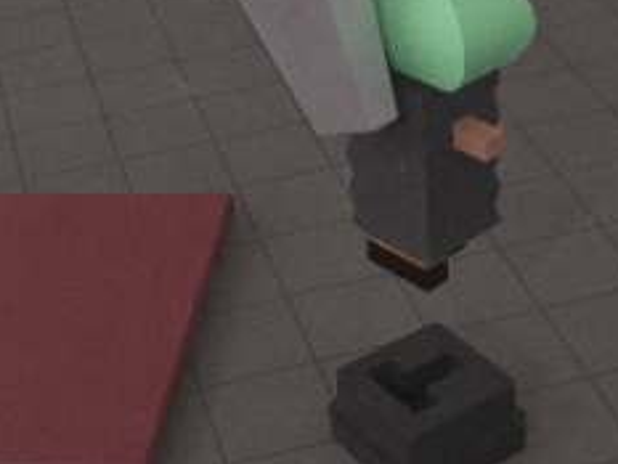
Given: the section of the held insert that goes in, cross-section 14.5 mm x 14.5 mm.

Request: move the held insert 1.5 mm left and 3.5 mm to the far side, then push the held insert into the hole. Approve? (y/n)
No. That move goes the wrong way. Turn the held insert 8° clockwise, as seen from its top. Shift the held insert 1.5 mm left and 3.5 mm to the near side. Then slide it straight in.
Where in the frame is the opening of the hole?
[424, 375]
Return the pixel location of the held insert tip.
[427, 259]
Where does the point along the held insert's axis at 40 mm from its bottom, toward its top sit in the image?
[417, 48]
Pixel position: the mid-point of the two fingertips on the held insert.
[420, 101]
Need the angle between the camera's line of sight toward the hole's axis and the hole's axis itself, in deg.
51°
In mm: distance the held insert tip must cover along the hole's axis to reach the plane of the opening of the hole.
22.7 mm
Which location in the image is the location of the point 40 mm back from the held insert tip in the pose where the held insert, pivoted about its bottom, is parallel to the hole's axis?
[417, 48]
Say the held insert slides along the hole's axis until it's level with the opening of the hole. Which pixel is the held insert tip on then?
[432, 363]
